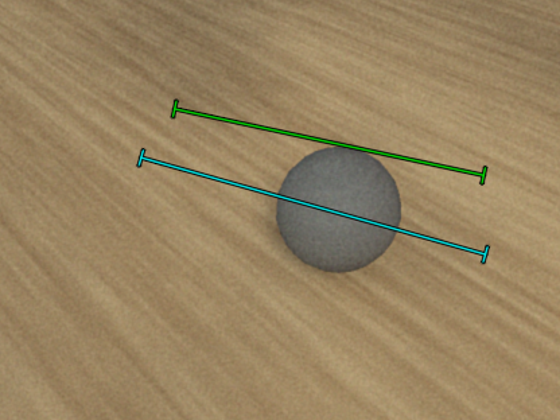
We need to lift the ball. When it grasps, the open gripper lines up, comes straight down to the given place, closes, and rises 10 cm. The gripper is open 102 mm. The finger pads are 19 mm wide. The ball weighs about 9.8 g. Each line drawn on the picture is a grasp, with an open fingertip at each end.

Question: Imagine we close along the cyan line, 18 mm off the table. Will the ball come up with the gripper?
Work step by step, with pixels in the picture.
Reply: Open fingertips: (141, 157) and (485, 254)
Way in: clear.
The fingers overlap it by 13 mm from their tips.
Width at the pads: 30 mm
Once gripped, the pads press on it about 10° from head-on.
Weight: about 9.8 g
Center of mass: (339, 209), 4 mm horizontally from the middle of where it's gripped
The pads can hold that.
Answer: Yes
